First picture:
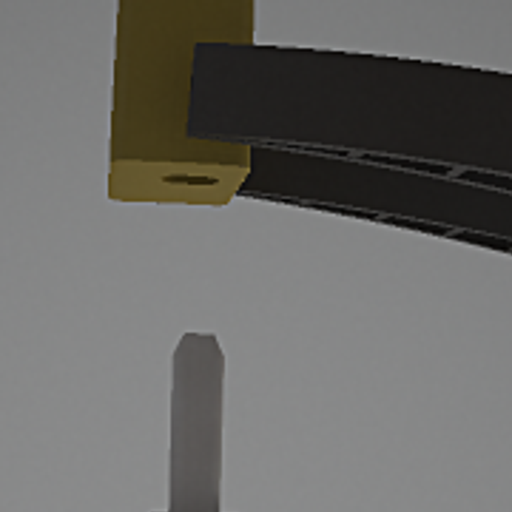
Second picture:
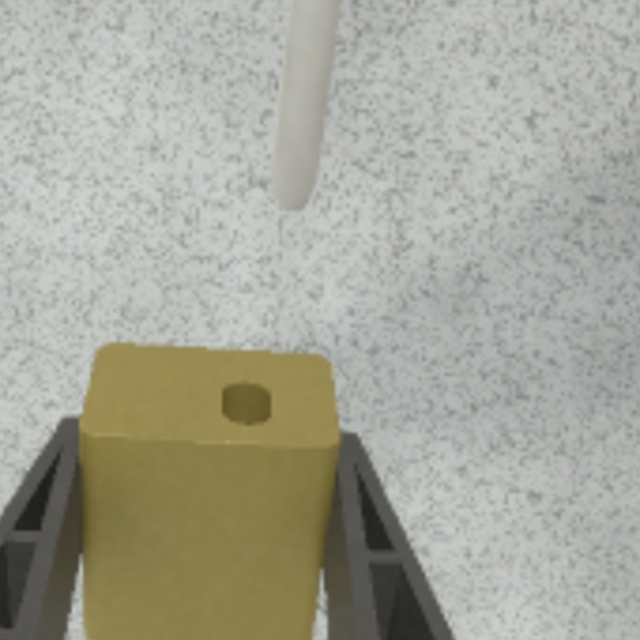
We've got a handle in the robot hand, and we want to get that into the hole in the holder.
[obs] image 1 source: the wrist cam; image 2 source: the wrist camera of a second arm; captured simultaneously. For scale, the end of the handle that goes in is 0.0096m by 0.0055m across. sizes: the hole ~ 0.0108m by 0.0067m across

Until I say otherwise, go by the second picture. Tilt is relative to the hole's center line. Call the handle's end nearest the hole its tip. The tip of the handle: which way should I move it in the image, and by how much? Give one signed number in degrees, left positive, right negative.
-2°

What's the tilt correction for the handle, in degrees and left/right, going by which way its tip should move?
2° right

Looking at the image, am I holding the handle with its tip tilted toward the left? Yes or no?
Yes

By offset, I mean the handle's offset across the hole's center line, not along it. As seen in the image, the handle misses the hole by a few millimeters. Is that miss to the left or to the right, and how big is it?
To the right, 3.4 mm

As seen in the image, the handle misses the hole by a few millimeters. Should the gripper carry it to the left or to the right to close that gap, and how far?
To the left, 3.4 mm

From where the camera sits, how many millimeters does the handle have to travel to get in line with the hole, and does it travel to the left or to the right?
3.4 mm, to the left

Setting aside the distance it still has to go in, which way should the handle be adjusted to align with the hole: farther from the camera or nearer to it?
Farther

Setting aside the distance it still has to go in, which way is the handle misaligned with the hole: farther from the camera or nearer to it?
Nearer

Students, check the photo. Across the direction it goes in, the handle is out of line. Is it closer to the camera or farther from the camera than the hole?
Closer
